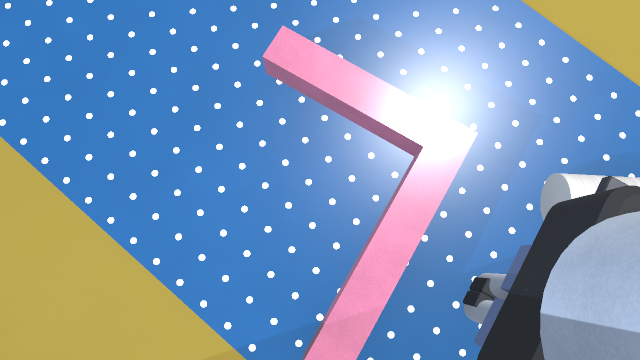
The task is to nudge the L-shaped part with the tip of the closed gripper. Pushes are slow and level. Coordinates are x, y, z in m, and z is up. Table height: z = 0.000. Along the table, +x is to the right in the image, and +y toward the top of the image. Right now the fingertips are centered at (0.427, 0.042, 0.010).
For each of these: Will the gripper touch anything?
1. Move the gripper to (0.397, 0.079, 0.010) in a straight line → Yes.
